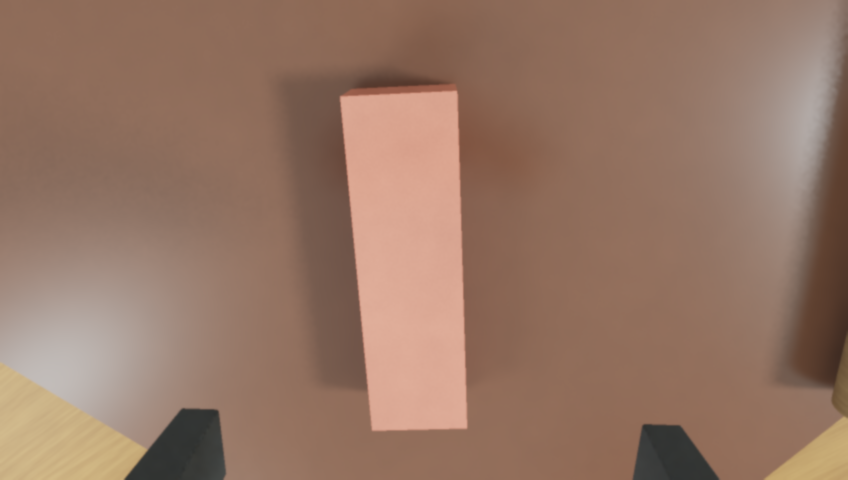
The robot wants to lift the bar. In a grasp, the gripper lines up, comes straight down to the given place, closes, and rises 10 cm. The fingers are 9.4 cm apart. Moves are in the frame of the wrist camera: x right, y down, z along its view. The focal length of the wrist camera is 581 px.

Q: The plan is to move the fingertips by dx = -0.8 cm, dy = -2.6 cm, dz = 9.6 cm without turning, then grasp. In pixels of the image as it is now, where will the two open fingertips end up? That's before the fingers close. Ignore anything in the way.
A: (287, 292) and (526, 300)

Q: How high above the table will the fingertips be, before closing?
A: 3.5 cm

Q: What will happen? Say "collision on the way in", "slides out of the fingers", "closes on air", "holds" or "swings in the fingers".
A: closes on air

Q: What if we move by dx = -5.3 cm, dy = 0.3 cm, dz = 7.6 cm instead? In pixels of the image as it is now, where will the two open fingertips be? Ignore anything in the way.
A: (147, 377) and (408, 386)

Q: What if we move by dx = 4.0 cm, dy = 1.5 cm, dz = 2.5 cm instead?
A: (401, 463) and (749, 476)

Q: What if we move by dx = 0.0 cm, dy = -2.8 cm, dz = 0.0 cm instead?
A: (222, 321) and (636, 334)

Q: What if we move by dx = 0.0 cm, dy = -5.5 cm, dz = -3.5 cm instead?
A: (151, 190) and (712, 205)

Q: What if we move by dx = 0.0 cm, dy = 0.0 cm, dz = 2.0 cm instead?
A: (248, 416) and (608, 429)
